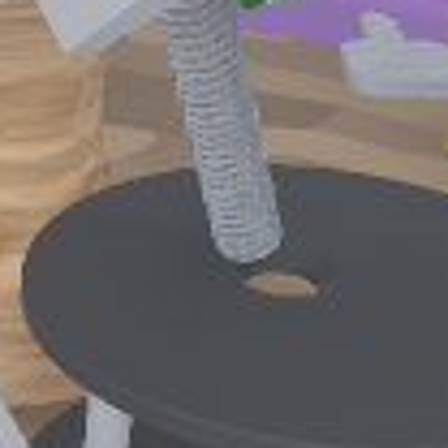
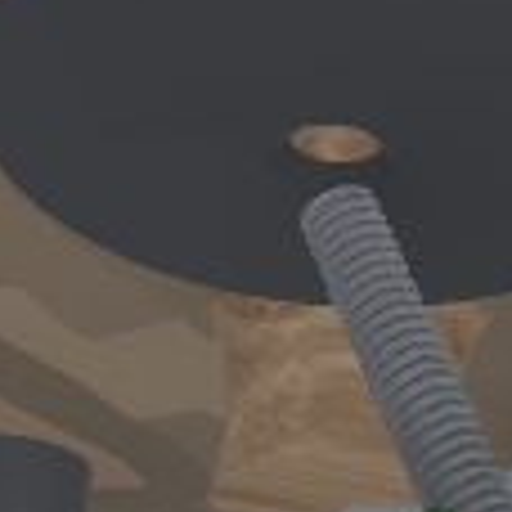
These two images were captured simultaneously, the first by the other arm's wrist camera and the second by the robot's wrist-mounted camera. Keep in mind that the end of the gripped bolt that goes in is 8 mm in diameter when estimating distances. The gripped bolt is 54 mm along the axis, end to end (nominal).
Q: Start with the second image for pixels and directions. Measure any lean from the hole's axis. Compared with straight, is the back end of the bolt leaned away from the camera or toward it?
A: Toward the camera

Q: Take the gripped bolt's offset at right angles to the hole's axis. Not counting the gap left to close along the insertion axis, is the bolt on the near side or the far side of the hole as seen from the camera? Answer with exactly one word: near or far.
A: far

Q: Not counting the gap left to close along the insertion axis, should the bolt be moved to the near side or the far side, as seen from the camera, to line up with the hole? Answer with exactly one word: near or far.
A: near

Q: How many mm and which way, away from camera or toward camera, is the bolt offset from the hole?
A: 5.8 mm away from the camera.

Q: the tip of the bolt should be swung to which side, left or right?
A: right

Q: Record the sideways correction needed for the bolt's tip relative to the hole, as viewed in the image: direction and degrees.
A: Right, 25°

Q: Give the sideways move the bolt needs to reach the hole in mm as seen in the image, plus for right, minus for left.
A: -1.0 mm

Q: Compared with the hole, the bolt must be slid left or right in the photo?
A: Left

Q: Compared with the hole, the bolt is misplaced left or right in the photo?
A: Right
